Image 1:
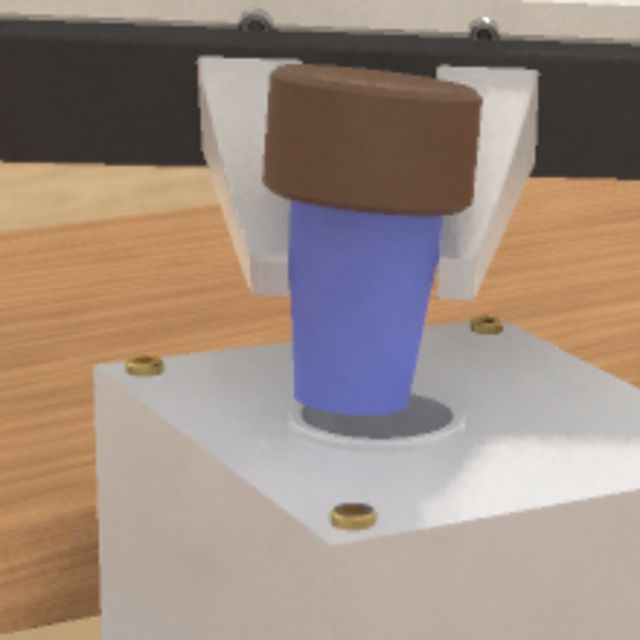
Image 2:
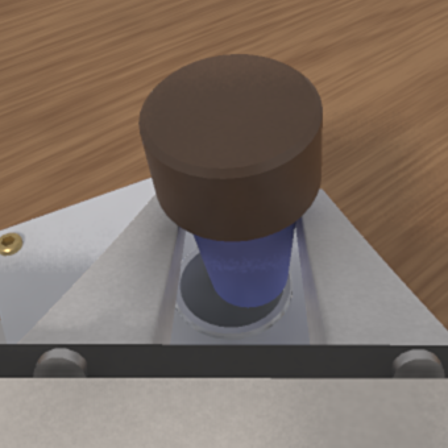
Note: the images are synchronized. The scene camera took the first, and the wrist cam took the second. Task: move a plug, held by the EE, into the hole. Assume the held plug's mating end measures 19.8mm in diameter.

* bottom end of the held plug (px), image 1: (351, 400)
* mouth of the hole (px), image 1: (377, 414)
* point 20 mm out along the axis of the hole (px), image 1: (379, 274)
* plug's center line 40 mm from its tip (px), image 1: (375, 110)
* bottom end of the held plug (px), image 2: (249, 272)
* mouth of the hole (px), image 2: (232, 282)
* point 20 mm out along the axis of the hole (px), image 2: (229, 212)
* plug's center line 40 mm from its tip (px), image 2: (232, 126)
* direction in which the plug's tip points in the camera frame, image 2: [0.07, 0.72, 0.69]
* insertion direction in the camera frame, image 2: [0.00, 0.78, 0.63]
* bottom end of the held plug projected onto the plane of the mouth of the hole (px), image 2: (249, 279)
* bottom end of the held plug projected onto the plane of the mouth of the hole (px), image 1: (351, 414)
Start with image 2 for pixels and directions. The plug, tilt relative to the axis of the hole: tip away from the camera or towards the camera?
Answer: away
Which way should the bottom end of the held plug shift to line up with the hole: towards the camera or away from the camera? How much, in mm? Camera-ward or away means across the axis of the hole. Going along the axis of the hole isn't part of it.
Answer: towards, 0.6 mm
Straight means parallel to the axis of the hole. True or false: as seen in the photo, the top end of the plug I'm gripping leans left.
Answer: True
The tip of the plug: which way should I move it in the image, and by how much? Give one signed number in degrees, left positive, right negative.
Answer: 4°
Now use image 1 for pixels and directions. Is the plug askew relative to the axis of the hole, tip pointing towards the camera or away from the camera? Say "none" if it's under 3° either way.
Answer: towards
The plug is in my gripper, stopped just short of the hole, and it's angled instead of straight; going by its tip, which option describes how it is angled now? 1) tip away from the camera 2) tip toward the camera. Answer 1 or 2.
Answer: 2
